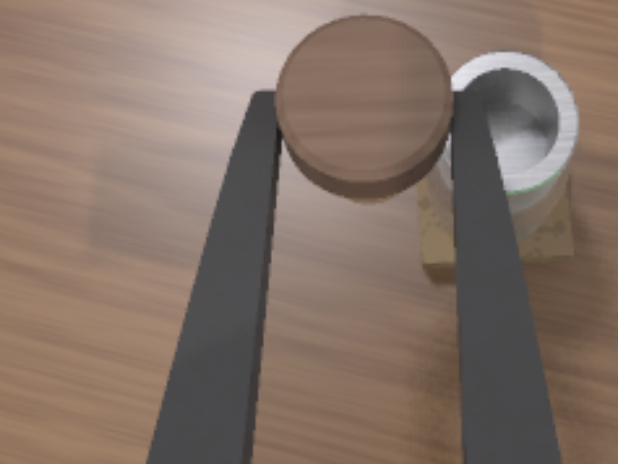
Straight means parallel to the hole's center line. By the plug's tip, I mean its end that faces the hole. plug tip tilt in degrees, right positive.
-2

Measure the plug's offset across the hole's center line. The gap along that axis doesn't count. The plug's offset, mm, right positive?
-19 mm

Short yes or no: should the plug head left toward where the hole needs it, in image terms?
No

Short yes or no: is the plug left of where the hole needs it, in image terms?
Yes

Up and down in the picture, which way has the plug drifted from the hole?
Down

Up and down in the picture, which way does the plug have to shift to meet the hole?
Up

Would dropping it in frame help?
No

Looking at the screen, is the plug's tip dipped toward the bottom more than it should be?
Yes

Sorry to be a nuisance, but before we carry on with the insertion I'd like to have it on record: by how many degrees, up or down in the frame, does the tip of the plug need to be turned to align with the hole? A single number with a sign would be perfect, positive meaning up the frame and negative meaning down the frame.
+9°

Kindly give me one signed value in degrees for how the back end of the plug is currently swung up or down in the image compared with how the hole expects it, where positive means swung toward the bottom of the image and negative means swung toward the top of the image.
-9°
